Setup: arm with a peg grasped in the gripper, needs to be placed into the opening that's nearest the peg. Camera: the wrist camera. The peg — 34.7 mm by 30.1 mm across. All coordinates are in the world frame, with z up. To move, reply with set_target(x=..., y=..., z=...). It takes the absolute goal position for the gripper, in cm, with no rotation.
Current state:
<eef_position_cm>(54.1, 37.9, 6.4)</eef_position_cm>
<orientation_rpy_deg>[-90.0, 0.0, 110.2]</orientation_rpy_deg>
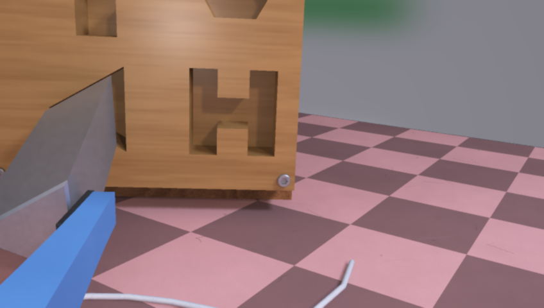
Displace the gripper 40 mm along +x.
set_target(x=58.1, y=37.9, z=6.4)
